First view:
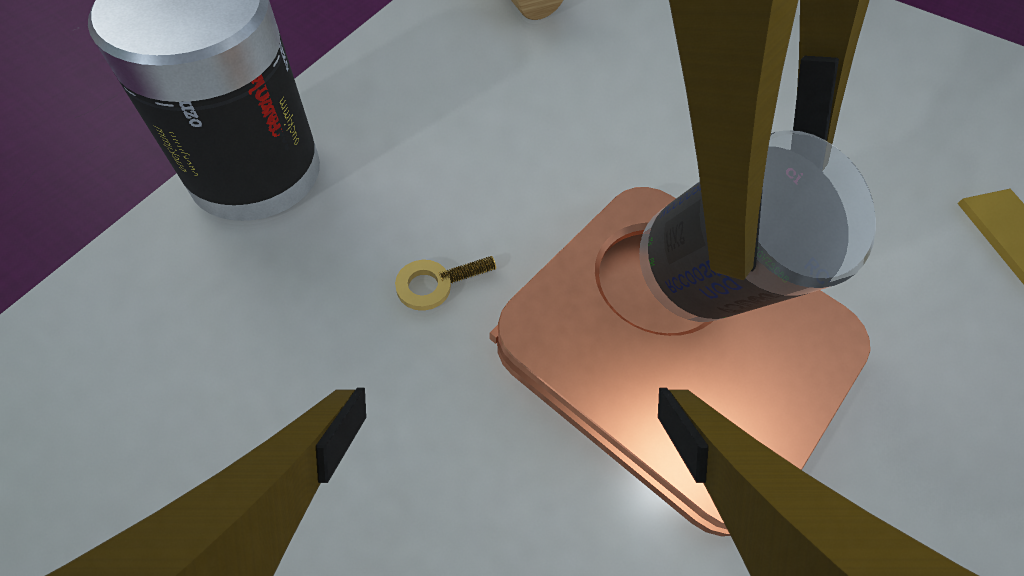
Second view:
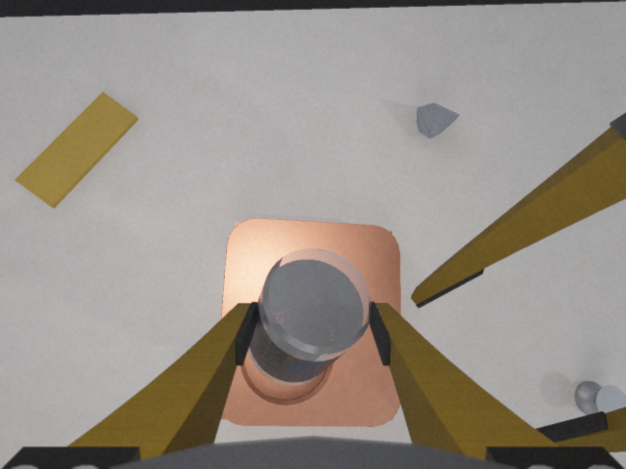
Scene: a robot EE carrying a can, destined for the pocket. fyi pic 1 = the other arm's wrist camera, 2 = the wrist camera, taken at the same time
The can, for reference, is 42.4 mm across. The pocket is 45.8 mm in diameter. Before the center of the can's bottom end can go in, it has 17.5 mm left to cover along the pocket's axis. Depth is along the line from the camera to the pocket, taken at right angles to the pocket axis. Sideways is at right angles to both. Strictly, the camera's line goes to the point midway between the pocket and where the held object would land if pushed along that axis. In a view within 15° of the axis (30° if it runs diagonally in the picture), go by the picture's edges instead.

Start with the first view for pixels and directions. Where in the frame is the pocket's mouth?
(661, 275)

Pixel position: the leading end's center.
(694, 262)

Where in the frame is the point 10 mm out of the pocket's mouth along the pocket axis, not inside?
(668, 260)

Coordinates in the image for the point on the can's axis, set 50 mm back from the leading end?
(790, 214)

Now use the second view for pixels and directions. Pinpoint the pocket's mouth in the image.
(287, 355)

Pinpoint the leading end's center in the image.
(289, 341)

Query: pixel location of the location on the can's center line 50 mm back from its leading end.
(314, 303)

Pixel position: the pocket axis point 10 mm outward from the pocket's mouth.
(288, 356)

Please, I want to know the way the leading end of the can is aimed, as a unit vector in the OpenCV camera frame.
[-0.24, 0.51, 0.83]

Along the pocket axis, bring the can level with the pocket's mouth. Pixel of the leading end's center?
(287, 339)

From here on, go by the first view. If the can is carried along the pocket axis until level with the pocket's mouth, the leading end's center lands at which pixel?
(679, 288)

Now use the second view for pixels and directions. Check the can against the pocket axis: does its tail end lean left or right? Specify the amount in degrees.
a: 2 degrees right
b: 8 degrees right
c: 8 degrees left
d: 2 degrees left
b

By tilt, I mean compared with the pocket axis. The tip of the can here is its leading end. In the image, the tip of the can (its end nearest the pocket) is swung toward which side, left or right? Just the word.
left

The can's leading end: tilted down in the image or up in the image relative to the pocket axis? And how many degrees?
Down, 19 degrees

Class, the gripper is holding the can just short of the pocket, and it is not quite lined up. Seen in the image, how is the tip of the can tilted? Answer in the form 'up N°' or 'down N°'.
down 19°

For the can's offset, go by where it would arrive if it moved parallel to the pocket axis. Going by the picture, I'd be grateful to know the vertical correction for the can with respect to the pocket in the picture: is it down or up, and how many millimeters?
Down, 8.1 mm

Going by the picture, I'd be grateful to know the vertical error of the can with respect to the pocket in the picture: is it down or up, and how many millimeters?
Up, 8.1 mm
